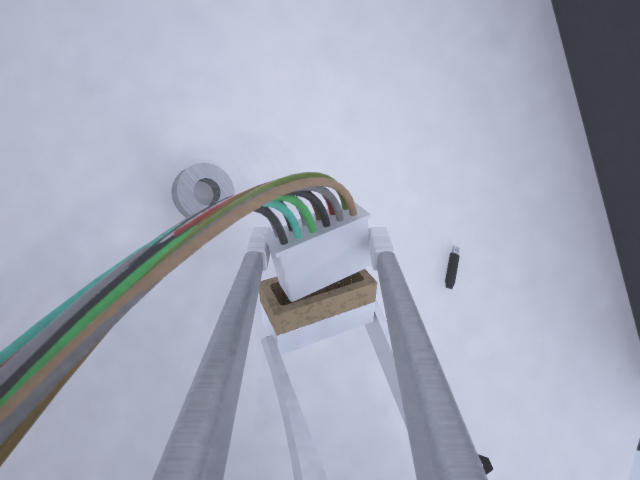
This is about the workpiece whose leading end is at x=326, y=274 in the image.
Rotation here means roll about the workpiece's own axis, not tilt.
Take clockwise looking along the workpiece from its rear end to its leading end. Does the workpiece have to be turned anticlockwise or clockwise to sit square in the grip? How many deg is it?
26° clockwise
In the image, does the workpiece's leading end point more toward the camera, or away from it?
away
